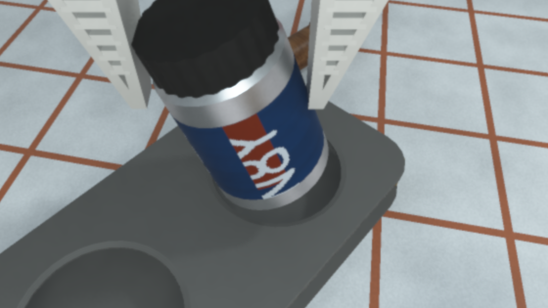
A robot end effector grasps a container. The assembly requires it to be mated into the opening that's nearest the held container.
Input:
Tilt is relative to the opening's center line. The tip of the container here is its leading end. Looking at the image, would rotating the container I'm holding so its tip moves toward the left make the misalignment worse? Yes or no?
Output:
No
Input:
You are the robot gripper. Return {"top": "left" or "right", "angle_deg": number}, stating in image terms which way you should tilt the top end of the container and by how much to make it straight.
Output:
{"top": "right", "angle_deg": 19}
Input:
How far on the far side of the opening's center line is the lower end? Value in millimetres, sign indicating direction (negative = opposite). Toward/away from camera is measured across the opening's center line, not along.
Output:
-10.1
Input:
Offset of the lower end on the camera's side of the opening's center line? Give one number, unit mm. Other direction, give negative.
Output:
10.1
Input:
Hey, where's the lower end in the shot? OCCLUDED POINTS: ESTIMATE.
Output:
[273, 162]
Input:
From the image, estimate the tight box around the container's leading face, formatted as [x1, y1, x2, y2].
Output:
[225, 122, 323, 207]
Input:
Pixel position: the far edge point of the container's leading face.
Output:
[274, 123]
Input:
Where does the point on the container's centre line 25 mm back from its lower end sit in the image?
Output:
[247, 112]
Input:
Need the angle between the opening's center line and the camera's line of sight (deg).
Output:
38
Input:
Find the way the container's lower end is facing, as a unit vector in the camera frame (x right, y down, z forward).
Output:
[0.32, 0.70, 0.64]
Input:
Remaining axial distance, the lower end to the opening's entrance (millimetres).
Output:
14.3 mm
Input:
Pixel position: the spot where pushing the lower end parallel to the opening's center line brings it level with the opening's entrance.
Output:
[272, 187]
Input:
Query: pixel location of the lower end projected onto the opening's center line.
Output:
[277, 138]
